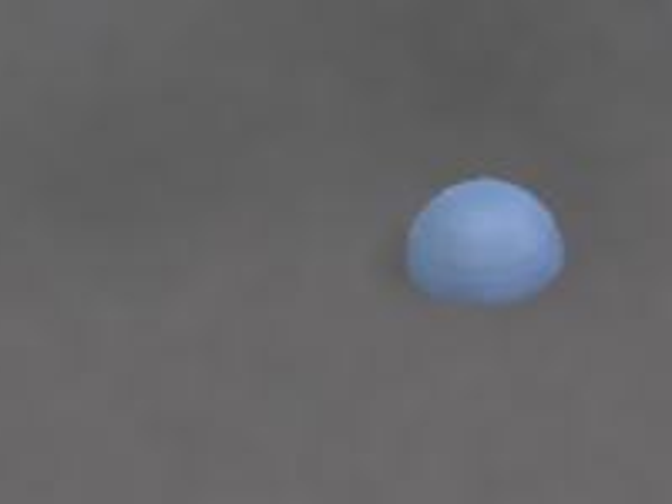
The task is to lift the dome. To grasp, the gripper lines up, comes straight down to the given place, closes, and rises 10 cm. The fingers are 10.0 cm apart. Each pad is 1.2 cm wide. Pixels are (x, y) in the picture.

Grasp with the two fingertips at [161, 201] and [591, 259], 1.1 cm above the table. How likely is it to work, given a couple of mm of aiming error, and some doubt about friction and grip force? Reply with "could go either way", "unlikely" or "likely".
unlikely
